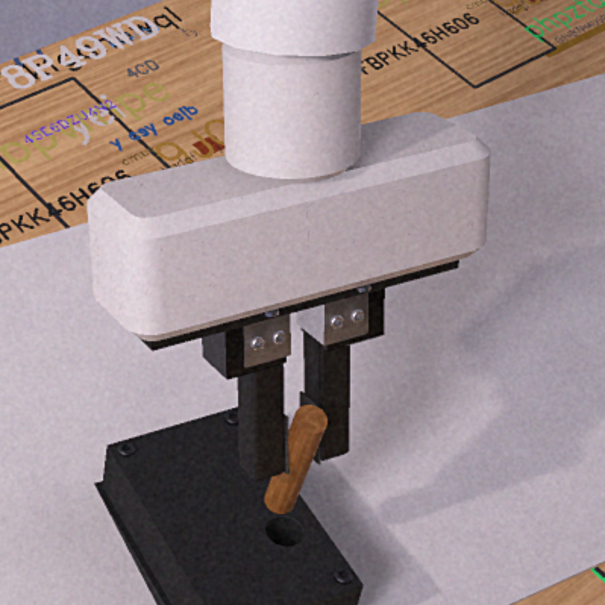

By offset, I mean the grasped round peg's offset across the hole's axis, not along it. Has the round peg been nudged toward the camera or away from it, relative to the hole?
Toward it
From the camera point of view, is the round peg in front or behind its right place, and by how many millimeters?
In front, 2.5 mm
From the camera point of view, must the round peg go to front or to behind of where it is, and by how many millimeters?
To behind, 2.5 mm
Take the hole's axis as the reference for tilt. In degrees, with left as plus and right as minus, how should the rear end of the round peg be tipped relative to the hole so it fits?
+4°
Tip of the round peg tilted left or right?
Left
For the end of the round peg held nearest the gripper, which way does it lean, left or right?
right
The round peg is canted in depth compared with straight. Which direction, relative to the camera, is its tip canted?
Away from the camera
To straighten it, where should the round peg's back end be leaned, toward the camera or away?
It should be leaned away from the camera.
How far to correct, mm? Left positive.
-4.2 mm
